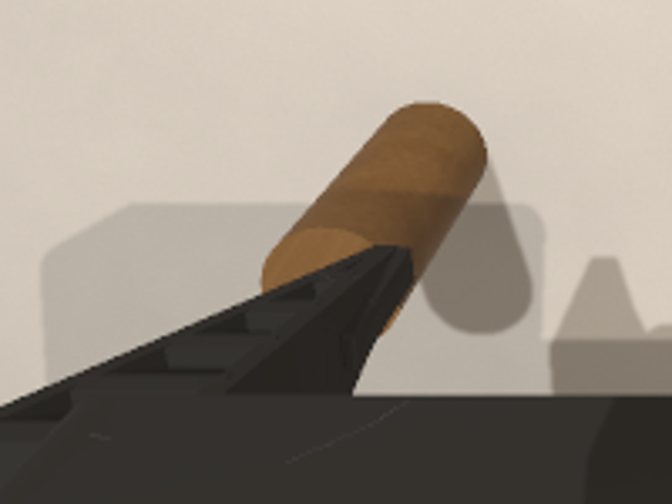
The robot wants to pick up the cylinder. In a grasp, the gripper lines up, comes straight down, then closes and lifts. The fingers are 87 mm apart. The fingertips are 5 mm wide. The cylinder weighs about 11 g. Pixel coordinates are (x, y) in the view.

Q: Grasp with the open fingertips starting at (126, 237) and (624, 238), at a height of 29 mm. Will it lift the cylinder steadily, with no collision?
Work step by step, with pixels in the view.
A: Way in: clear.
The fingers overlap it by 20 mm from their tips.
Width at the pads: 21 mm
Once gripped, the pads press on it head-on.
Weight: about 11 g
Center of mass: (387, 213), 2 mm horizontally from the middle of where it's gripped
The pads can hold that.
Answer: Yes
